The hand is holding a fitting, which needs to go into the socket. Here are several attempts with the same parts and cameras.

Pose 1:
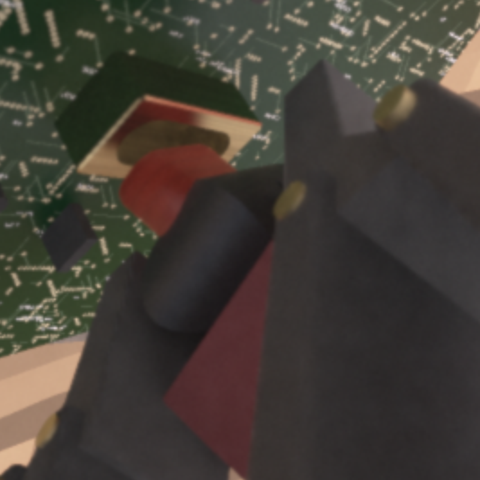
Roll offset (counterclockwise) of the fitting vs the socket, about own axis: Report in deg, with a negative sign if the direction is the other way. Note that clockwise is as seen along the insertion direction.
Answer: 0
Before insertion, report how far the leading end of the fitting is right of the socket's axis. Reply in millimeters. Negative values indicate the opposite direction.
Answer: -3.7
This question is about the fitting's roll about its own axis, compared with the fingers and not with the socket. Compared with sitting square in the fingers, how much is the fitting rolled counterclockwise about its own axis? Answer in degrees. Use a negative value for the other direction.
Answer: -2
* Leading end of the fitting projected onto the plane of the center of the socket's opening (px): (154, 154)

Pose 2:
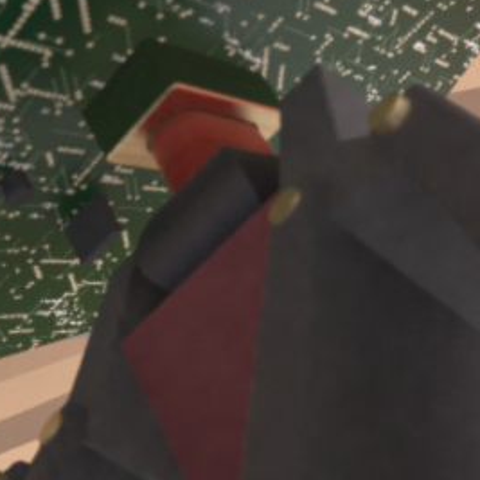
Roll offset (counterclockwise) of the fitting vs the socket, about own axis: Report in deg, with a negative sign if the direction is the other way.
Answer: 0
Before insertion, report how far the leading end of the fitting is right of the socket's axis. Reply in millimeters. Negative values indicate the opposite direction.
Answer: 0.0
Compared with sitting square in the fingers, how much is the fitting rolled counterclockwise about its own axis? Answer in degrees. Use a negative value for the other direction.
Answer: 0
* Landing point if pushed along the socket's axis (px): (205, 137)

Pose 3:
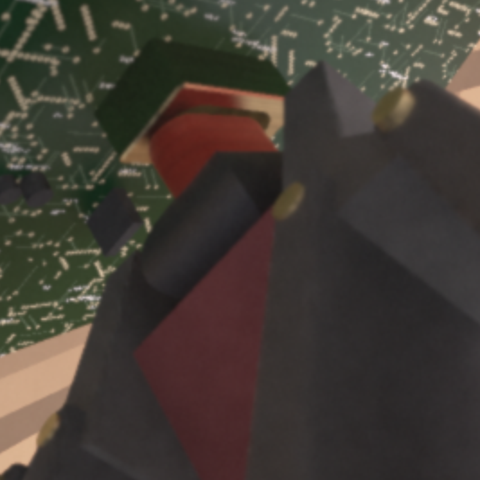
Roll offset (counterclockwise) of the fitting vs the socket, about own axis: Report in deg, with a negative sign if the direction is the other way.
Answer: 0
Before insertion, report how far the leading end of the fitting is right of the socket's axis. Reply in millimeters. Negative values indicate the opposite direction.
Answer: -2.4
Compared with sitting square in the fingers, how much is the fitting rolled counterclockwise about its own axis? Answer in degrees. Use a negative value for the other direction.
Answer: 5
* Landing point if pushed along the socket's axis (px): (201, 132)
